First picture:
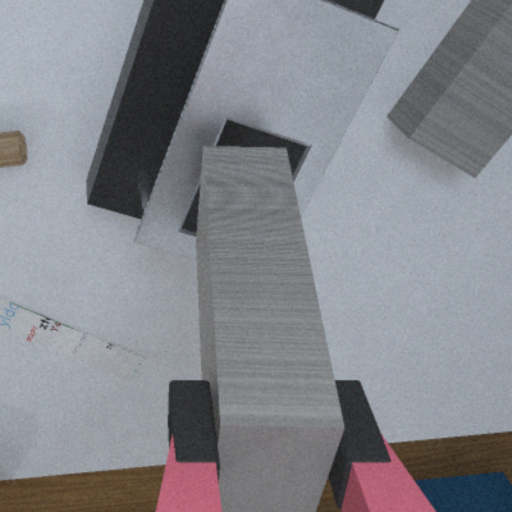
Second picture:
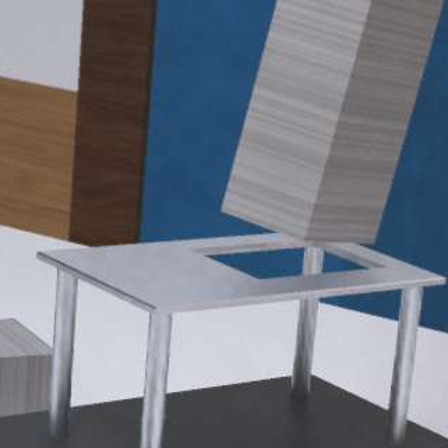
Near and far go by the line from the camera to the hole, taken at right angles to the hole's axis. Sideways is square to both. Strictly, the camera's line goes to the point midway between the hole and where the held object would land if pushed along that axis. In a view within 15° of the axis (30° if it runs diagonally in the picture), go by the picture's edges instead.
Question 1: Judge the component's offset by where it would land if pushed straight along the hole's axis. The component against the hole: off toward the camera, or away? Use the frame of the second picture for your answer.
toward the camera

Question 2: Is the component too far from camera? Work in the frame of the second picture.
No

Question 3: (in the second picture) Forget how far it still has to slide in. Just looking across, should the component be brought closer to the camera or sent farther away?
farther away

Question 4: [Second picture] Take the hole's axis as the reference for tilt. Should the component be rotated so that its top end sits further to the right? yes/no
no

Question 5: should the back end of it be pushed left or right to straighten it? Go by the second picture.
left

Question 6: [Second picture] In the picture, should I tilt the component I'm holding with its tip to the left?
No

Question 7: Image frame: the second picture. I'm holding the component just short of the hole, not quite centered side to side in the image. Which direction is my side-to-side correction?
Leftward.

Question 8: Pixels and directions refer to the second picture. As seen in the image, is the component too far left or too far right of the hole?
Too far right

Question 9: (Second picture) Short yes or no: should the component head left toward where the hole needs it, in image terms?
Yes

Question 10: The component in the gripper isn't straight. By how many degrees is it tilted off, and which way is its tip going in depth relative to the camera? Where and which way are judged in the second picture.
5°, tip toward the camera

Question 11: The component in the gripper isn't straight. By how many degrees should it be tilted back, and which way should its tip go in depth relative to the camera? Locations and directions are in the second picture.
5°, tip away from the camera

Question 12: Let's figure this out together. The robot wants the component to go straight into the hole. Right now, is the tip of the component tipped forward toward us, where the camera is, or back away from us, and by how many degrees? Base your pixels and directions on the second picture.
Forward toward us, 5 degrees.
